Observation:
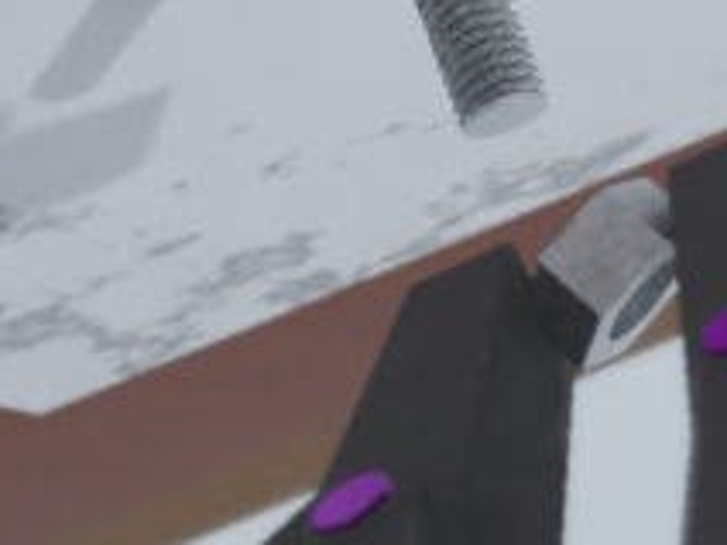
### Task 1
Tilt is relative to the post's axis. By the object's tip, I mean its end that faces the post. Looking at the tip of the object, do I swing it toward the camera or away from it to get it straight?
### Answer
Toward
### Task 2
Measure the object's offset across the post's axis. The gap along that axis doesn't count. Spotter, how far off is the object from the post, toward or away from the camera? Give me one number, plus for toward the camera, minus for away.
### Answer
-1.7 mm
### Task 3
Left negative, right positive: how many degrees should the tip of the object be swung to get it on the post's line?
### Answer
26°
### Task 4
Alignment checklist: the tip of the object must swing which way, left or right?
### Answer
right
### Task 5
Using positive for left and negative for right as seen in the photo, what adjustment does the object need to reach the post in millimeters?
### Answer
+2.0 mm
